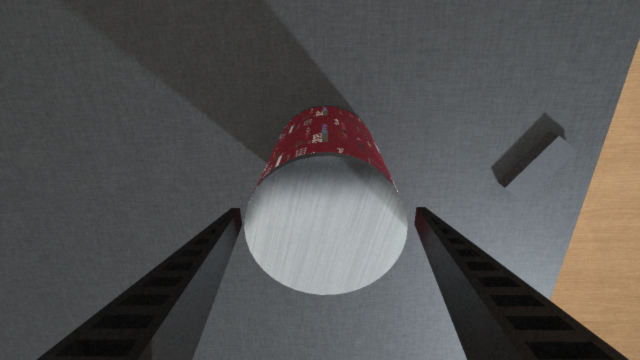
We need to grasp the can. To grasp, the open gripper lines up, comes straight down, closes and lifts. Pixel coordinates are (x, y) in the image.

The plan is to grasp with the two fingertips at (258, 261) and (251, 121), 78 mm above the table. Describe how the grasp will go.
It slips out as the fingers close.
